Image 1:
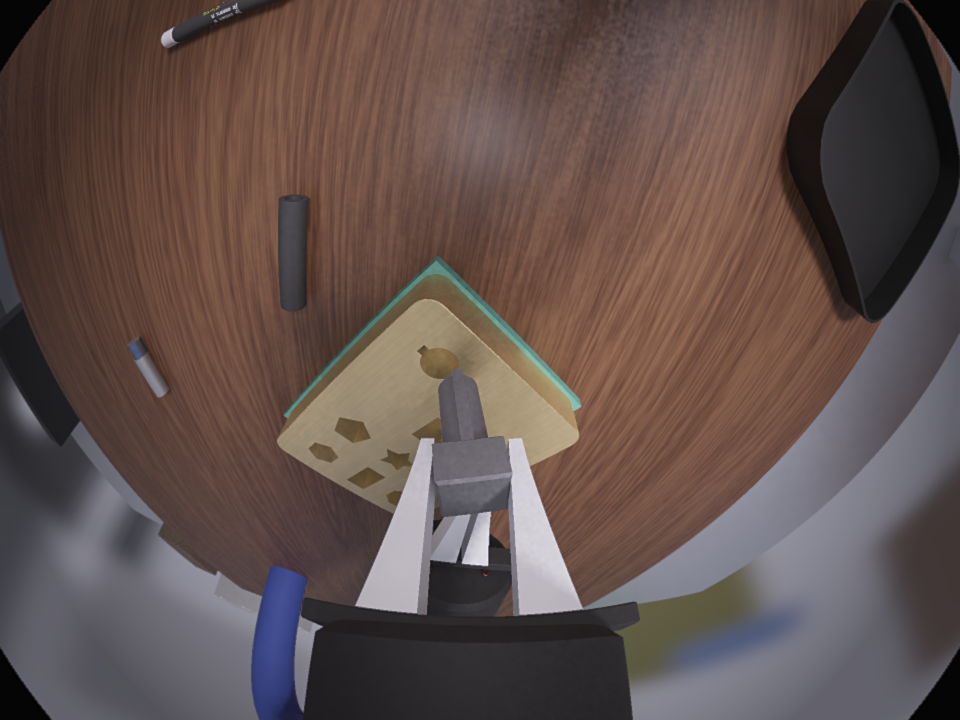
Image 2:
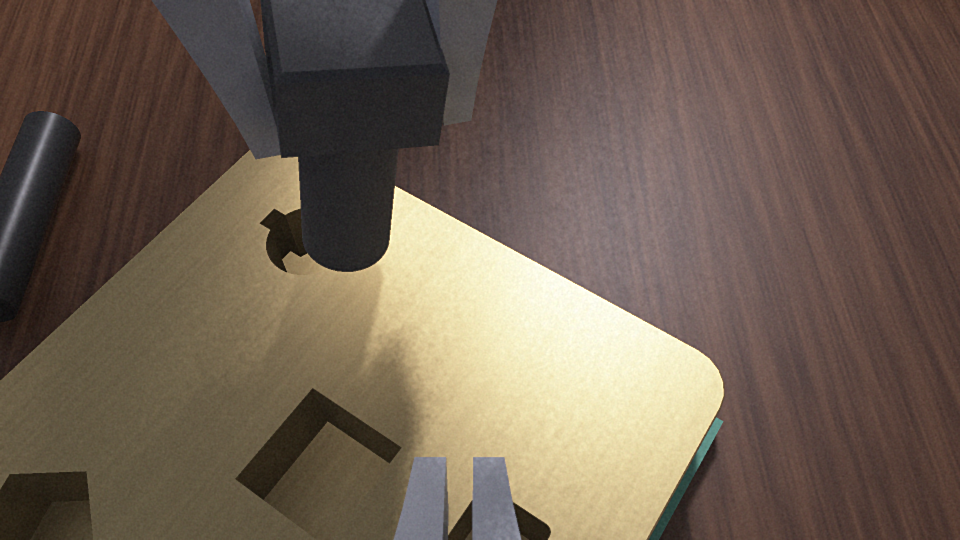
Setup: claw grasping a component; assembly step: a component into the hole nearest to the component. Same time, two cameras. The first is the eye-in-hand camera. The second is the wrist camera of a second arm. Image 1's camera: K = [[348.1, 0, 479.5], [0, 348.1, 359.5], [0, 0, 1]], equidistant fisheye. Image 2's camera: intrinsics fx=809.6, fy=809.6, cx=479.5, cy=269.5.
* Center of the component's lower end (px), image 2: (346, 236)
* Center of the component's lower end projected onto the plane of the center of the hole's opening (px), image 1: (459, 377)
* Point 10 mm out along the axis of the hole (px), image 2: (297, 209)
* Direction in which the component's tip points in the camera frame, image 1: [-0.15, -0.61, 0.78]

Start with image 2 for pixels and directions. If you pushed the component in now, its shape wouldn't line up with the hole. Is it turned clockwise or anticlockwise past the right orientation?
It's turned clockwise past it.
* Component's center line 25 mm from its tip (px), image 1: (464, 436)

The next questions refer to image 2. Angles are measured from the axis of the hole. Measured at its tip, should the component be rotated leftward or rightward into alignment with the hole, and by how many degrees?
Rightward, 9°

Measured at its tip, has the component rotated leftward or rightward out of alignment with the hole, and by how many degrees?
Leftward, 9°
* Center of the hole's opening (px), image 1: (439, 364)
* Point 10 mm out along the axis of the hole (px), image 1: (436, 379)
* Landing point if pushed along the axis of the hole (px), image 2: (352, 259)
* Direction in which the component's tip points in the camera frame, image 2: [-0.15, 0.56, 0.82]
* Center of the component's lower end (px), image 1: (457, 389)
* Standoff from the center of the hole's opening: 8.1 mm
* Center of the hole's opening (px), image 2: (307, 240)
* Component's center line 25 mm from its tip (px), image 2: (348, 145)

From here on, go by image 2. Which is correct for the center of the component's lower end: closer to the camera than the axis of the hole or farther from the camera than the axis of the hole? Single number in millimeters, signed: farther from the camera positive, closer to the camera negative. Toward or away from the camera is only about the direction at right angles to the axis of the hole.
-7.7

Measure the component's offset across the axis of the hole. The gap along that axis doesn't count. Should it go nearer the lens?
No
